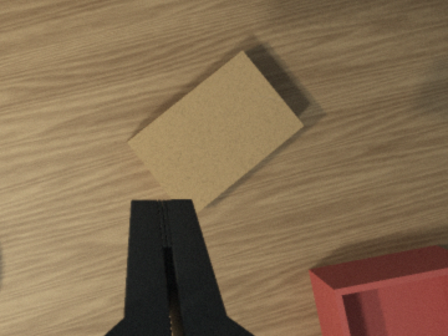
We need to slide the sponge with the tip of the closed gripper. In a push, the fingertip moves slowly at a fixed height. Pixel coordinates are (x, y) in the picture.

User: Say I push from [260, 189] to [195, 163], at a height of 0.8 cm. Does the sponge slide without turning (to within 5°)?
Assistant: No.
